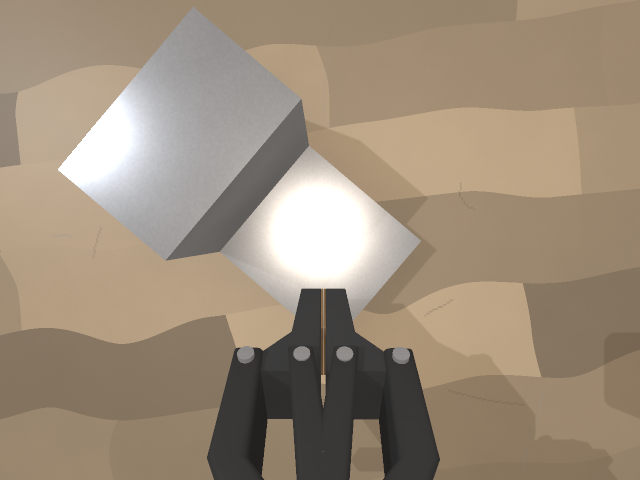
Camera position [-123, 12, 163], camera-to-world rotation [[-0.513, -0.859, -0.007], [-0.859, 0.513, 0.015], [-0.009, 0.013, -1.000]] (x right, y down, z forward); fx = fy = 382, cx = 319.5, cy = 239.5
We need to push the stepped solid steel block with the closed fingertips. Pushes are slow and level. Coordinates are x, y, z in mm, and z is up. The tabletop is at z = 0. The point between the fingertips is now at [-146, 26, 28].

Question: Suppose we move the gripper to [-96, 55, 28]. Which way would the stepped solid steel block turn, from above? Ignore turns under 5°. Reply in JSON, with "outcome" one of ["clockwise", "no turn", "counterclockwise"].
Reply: {"outcome": "clockwise"}

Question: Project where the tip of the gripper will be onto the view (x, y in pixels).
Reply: [178, 232]

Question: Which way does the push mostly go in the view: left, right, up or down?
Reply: left

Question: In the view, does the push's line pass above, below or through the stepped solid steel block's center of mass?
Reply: Below it

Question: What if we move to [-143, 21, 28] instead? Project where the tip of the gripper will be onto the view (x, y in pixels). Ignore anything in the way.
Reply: [330, 297]

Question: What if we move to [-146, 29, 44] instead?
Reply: [316, 326]

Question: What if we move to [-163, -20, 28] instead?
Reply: [461, 286]

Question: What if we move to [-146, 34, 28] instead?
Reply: [302, 324]
